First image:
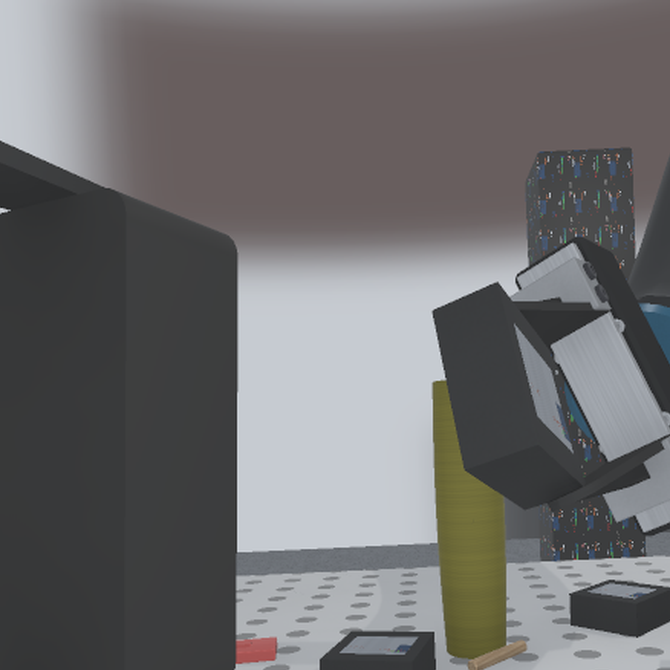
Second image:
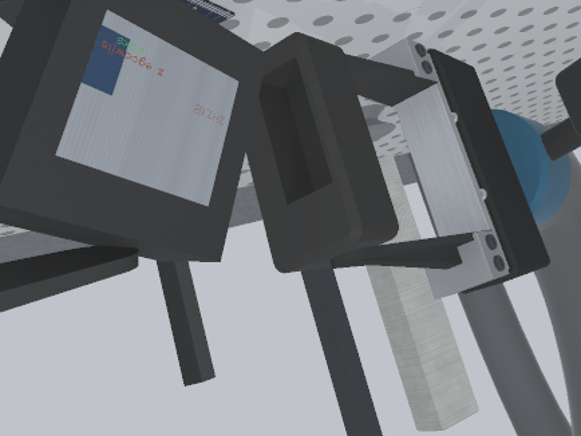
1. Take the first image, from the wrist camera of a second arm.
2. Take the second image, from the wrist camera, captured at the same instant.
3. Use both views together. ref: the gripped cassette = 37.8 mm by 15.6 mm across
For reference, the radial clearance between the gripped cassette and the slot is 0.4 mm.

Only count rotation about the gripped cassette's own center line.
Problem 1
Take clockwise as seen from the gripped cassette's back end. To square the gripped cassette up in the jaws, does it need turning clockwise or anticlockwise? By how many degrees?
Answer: 8° clockwise
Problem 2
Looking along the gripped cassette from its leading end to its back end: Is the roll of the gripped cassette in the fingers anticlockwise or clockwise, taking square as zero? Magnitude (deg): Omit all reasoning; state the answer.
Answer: 8° clockwise
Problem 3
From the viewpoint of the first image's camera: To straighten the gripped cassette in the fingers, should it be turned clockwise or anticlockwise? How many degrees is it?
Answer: 8° anticlockwise
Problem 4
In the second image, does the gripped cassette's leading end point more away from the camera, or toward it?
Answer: away
